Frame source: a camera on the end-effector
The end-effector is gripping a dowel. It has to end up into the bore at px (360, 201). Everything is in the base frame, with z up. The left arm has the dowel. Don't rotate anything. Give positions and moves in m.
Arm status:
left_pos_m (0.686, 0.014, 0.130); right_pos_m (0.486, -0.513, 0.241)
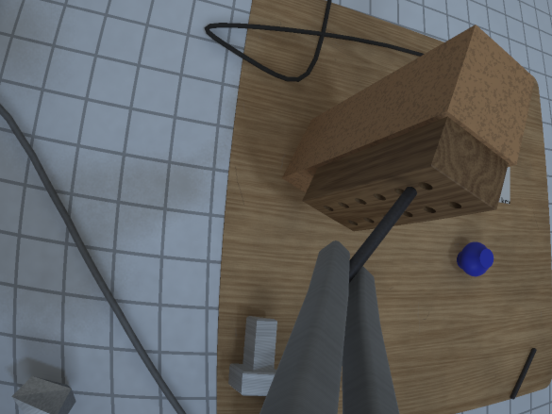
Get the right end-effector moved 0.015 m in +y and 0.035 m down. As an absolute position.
(0.486, -0.498, 0.206)
